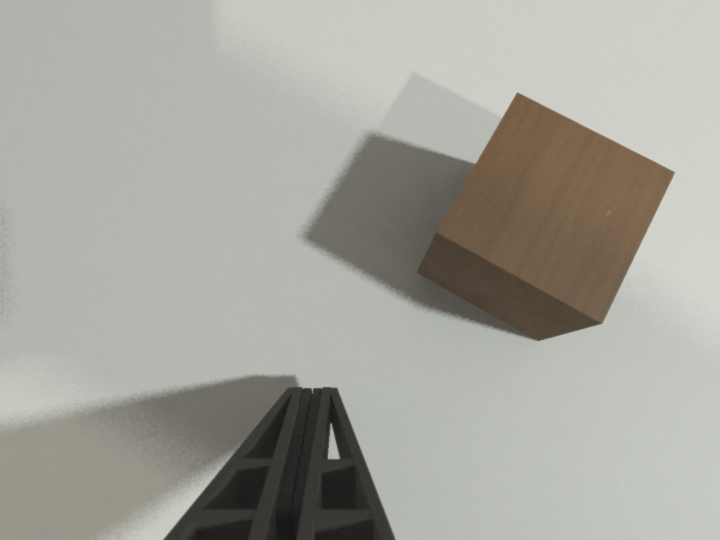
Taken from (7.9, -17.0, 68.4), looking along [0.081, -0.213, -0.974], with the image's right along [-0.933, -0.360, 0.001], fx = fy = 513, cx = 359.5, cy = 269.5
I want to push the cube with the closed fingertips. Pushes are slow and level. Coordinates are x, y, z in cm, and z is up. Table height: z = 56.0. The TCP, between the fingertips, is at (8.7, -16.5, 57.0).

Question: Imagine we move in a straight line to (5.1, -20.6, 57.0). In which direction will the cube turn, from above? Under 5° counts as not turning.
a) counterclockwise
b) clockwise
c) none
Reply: a

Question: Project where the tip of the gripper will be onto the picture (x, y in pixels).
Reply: (529, 283)

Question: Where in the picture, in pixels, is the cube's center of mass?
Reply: (528, 229)

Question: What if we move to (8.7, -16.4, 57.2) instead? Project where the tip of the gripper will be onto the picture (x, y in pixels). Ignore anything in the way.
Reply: (311, 402)
